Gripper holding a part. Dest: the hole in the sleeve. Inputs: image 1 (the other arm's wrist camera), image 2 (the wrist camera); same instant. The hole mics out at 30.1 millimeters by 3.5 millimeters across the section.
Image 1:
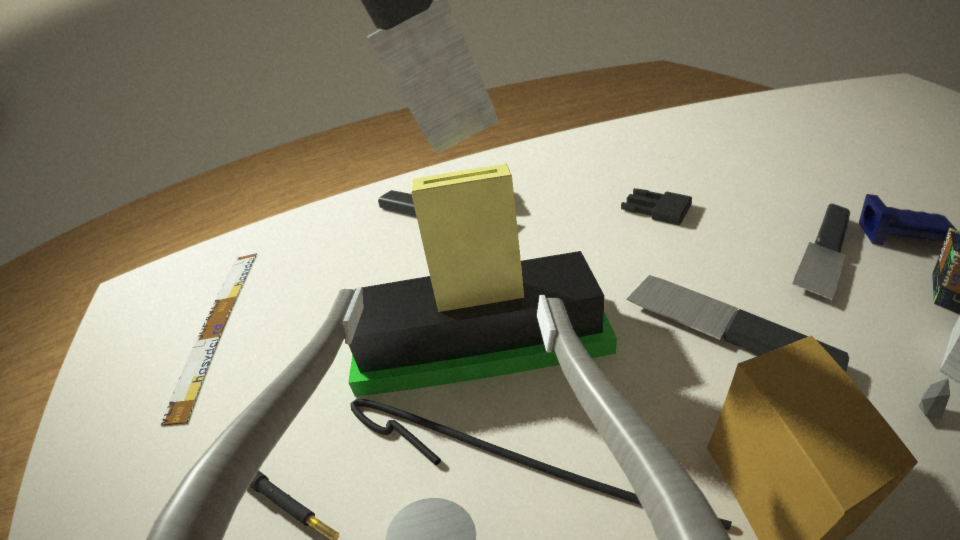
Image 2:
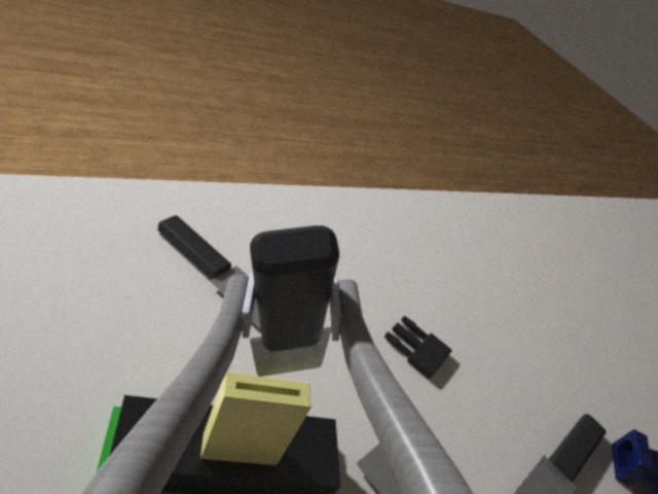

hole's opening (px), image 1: [460, 176]
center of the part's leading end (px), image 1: [467, 137]
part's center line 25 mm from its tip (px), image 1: [443, 88]
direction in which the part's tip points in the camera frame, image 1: [0.33, 0.51, 0.80]
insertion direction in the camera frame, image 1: [0.13, 0.82, 0.56]
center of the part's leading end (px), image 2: [289, 371]
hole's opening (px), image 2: [268, 389]
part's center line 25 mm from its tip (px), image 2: [290, 357]
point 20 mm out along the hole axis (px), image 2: [280, 364]
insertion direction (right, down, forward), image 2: [-0.32, 0.70, 0.64]
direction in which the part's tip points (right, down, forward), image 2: [-0.07, 0.43, 0.90]
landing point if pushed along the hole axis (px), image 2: [279, 390]
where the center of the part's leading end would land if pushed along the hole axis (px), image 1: [473, 174]

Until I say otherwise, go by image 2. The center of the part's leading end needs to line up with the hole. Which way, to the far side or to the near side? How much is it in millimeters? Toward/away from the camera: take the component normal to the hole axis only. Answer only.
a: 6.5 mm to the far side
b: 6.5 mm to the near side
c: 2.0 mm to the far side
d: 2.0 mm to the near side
d

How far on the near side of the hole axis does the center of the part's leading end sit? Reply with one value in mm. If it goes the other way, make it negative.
-2.0

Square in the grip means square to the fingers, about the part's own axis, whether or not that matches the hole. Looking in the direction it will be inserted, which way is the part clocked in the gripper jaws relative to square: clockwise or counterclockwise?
Counterclockwise

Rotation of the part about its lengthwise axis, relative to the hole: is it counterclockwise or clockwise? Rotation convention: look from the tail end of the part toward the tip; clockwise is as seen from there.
counterclockwise

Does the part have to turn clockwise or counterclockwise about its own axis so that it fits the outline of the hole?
clockwise

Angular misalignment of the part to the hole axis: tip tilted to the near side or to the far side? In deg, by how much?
25° to the far side

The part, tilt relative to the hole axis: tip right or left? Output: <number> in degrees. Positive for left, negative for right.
-6

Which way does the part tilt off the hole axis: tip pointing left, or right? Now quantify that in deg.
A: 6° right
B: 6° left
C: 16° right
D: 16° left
A

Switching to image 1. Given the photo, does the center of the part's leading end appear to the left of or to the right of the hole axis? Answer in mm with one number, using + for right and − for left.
5.2

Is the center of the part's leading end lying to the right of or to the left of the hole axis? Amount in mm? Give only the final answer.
5.2 mm right
